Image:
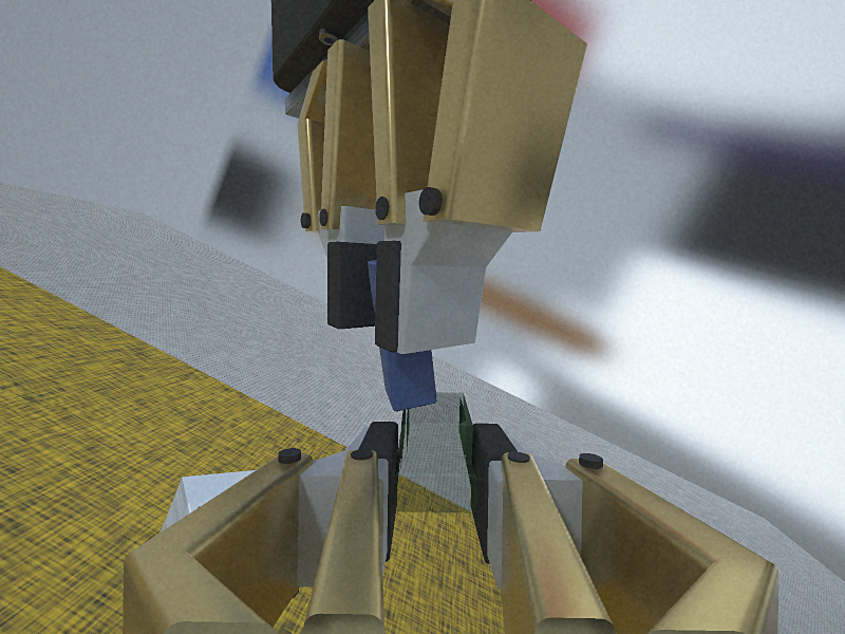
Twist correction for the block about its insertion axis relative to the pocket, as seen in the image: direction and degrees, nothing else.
clockwise 14°
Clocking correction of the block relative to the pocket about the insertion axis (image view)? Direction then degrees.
CW 14 deg
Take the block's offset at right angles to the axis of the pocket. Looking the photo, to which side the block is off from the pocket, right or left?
Left
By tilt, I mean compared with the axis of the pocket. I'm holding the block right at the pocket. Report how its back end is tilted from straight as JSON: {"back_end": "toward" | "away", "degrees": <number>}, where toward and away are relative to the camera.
{"back_end": "toward", "degrees": 3}
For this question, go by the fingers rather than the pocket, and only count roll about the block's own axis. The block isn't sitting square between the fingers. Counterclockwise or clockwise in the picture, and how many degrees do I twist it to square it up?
Counterclockwise, 23°
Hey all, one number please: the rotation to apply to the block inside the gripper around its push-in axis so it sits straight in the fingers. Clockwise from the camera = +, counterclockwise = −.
-23°
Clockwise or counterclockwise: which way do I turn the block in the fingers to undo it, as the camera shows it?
counterclockwise
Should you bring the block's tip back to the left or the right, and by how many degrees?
The left, 7°
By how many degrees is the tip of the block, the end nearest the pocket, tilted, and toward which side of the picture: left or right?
7° to the right
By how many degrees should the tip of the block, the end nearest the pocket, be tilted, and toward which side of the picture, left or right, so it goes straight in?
7° to the left
